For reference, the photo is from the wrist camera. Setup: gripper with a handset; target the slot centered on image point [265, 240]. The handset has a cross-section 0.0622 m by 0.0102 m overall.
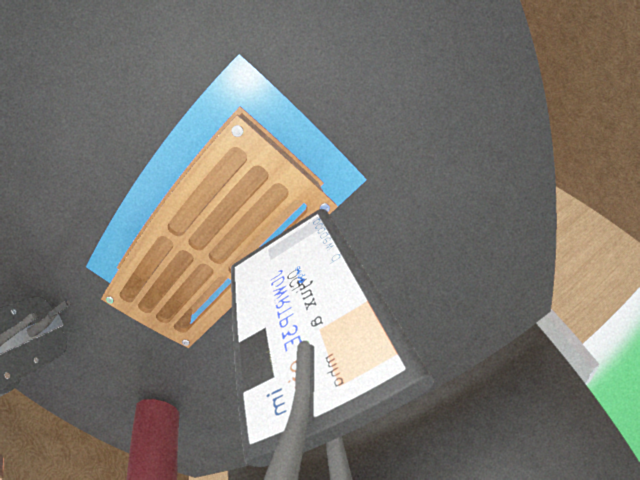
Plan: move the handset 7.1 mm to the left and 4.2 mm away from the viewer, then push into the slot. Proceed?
No. Tilt the handset's back end 3° to the left, pivoting on its tip. Twist it 14° anticlockwise, as seen from its back end. Then make that move, and slide it straight in.
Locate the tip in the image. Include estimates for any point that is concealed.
[279, 243]
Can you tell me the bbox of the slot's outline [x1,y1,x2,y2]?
[229, 200, 306, 276]
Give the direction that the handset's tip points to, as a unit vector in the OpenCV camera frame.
[-0.24, -0.48, 0.84]
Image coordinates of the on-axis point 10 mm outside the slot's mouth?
[266, 250]
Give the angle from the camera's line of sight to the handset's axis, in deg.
31°
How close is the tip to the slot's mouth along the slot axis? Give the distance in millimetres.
12.0 mm
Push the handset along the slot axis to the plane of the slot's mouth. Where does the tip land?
[277, 232]
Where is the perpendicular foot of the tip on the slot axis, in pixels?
[267, 252]
